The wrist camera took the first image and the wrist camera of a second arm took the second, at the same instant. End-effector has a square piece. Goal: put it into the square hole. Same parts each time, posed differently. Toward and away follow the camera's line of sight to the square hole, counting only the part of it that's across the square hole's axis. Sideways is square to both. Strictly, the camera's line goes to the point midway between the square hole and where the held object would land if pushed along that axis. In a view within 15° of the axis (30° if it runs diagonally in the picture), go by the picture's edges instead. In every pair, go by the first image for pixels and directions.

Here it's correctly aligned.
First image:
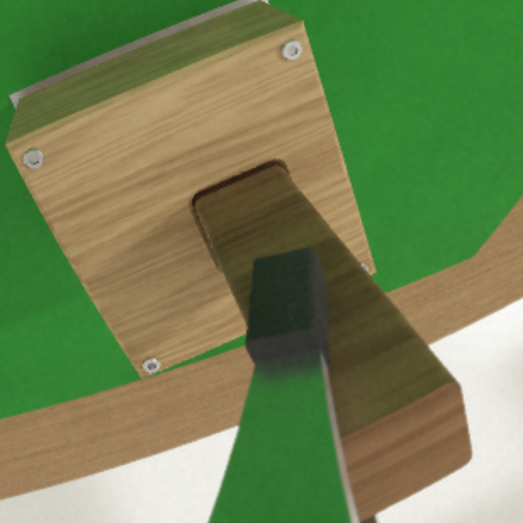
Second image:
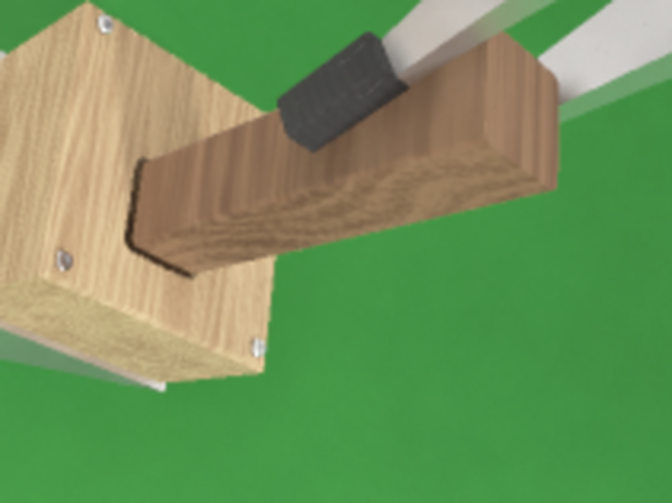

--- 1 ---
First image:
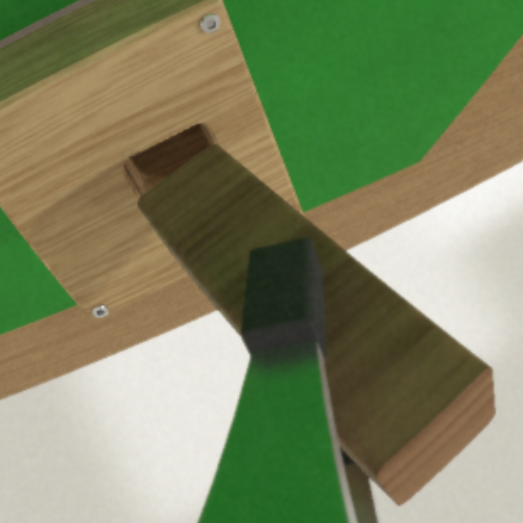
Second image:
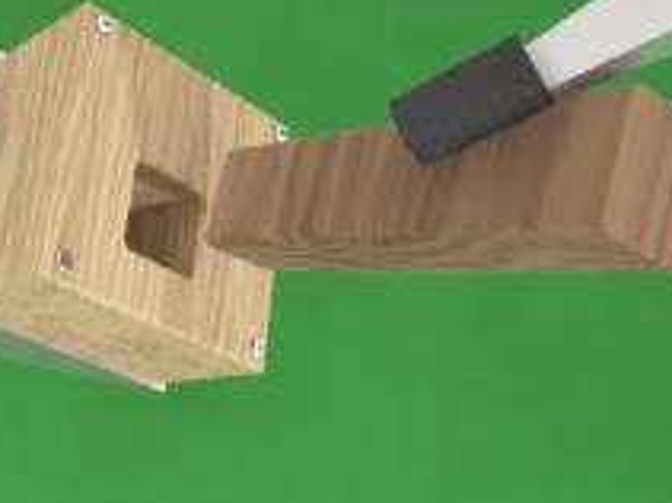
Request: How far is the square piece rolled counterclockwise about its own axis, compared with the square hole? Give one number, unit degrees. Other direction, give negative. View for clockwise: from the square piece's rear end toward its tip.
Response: 3

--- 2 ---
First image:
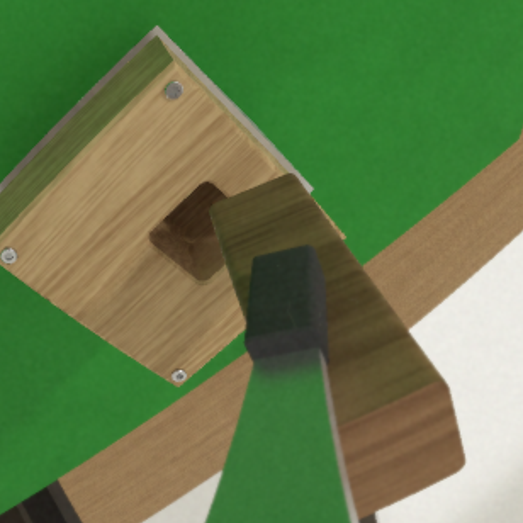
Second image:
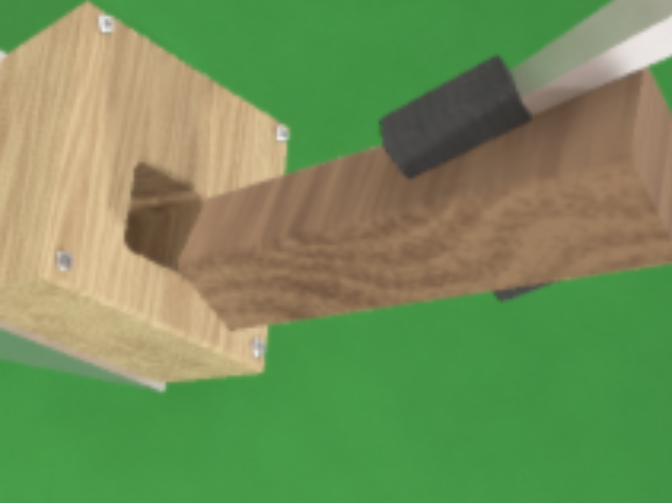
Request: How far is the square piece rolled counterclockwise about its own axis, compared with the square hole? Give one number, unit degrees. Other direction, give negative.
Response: -22
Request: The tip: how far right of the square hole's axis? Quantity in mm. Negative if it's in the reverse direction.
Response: 16.4
